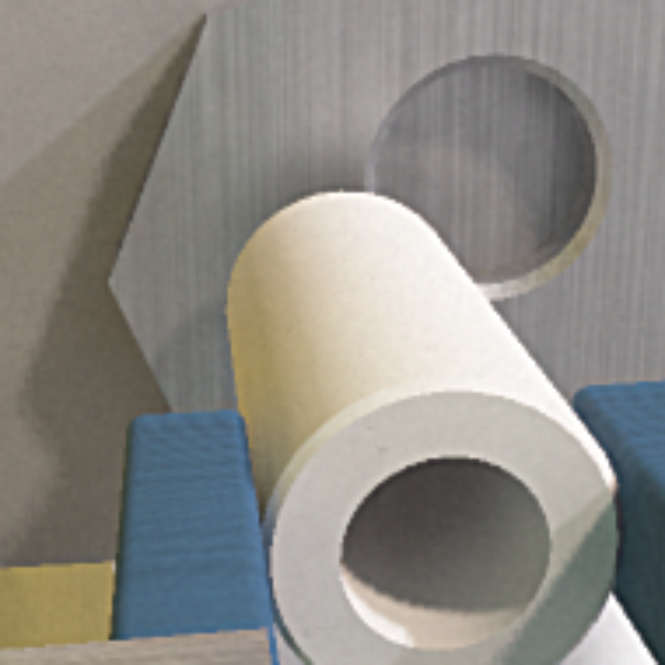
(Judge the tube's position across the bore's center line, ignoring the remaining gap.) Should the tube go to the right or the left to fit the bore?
It should go to the right.
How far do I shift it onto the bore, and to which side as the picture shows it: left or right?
25.1 mm to the right
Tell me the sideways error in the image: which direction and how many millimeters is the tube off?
Left, 25.1 mm
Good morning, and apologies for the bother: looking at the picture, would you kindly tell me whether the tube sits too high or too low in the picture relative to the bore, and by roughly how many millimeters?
Too low, by 16.2 mm
